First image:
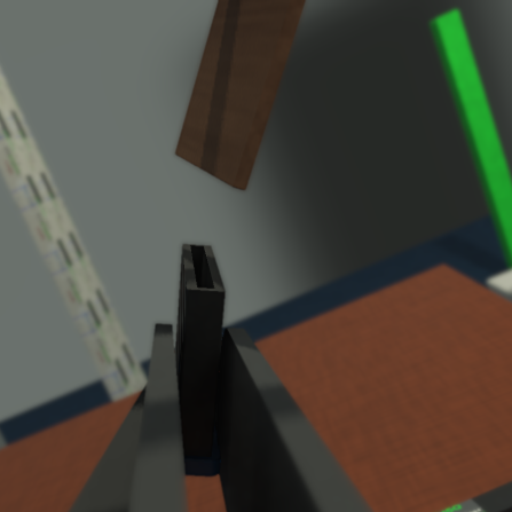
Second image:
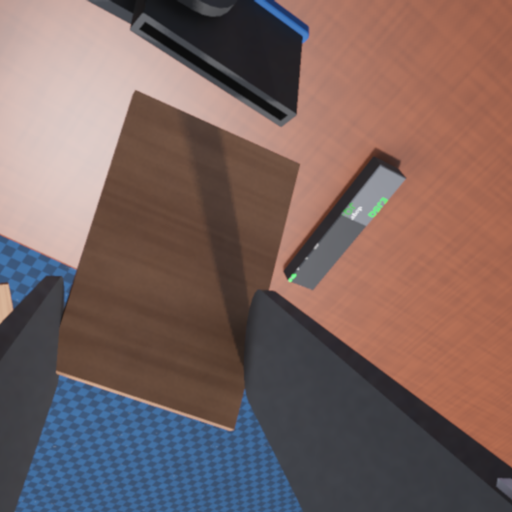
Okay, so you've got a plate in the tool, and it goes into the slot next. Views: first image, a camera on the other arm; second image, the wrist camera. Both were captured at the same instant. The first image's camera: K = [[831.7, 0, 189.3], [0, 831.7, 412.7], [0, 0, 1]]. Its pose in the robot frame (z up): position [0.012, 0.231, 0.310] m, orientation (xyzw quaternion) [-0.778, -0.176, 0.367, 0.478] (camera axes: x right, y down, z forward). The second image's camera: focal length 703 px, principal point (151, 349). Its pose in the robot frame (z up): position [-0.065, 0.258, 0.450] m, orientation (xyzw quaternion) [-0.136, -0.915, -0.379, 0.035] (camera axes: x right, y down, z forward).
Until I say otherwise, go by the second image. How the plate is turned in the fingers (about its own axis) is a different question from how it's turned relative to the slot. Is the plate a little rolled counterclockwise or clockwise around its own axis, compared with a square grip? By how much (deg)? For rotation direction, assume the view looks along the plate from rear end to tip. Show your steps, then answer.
Across its tip, its midline runs from (133, 91) to (298, 165)
Square in the fingers, that would run from (130, 104) to (307, 154)
So it's rolled about 15° clockwise
Answer: Clockwise, 15 deg
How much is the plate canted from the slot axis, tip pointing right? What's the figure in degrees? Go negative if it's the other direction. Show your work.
Tip at (218, 129)
50 mm back along its center line: (160, 337)
If it were straight, that would be at (191, 327)
The difference has a component of 30.5 px left
At about 4.97 px/mm, that's 30.5 / 4.97 = 6.1 mm
Its rear end leans asin(6.1 / 50) = 7° that way, so its tip points right
Answer: 7
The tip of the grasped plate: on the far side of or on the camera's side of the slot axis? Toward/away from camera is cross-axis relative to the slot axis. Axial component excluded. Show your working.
The second image: tip at (218, 129), slot at (217, 74)
The first image: tip at (205, 170), slot at (200, 263)
Let g be the gap along the axis, d the offset away from the second image's camera, and s the offset to the right in the second image
s ≈ 2.1 mm
In the second image it looks 11.3 mm out along the axis: 0.69 g + 0.72 d - 0.01 s = 11.3
In the first image it looks 15.5 mm out along the axis: 0.99 g + 0.1 d + 0.14 s = 15.5
Solving: g = 15.2 mm, d = 1.1 mm
Answer: Far side
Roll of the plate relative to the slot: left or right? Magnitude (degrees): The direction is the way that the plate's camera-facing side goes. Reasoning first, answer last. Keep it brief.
Across its tip, its midline runs from (133, 91) to (298, 165)
Matched to the slot, that would run from (141, 82) to (287, 171)
So it's rolled about 12° left
Answer: Left, 12 deg
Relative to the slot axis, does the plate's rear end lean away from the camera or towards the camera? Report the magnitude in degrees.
Away, 11 deg
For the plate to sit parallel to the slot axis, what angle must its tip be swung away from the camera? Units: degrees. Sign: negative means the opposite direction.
11
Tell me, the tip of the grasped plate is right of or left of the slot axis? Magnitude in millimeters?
Right, 2.1 mm
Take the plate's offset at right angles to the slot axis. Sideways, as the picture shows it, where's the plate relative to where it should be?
Too far right
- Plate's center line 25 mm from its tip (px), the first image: (251, 14)
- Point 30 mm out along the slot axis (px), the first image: (214, 77)
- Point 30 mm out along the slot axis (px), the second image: (202, 177)
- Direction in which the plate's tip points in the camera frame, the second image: [0.27, -0.94, 0.23]
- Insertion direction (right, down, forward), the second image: [0.14, -0.90, 0.41]
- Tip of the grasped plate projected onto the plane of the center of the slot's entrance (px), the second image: (225, 78)
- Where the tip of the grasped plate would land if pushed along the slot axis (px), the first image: (198, 261)
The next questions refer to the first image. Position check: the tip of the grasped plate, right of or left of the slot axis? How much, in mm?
Left, 0.4 mm
